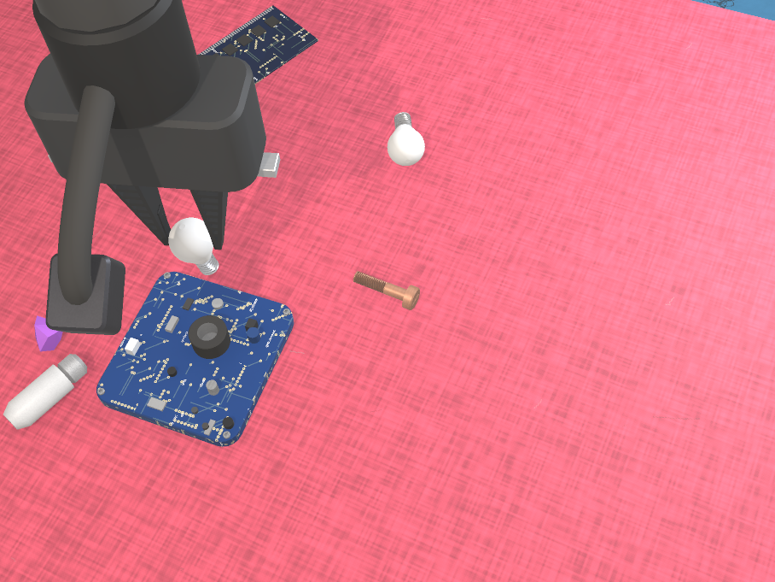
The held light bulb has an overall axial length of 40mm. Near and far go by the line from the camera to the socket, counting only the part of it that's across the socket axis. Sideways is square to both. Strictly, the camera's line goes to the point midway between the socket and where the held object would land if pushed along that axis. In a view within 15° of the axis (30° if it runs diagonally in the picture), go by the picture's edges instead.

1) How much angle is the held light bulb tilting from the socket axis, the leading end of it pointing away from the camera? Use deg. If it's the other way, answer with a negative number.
-7
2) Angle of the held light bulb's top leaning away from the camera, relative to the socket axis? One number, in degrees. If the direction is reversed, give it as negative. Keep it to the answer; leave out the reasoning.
7
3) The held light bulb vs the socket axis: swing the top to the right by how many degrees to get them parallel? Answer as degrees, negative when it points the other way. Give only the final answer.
10
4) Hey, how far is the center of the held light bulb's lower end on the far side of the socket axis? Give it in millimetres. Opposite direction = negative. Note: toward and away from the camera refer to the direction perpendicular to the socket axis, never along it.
19.1
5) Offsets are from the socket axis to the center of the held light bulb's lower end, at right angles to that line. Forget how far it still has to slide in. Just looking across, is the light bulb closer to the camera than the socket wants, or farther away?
farther away
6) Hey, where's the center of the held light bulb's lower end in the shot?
(210, 267)
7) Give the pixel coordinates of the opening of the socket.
(207, 331)
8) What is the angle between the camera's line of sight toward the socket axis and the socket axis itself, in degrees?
32°
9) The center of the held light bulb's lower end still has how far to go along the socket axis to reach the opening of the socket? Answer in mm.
35.4 mm
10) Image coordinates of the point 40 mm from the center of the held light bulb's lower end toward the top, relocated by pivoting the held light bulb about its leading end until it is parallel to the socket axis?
(196, 227)
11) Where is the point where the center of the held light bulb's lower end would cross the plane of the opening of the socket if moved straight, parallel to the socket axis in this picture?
(221, 299)
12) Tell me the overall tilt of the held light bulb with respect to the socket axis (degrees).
12°
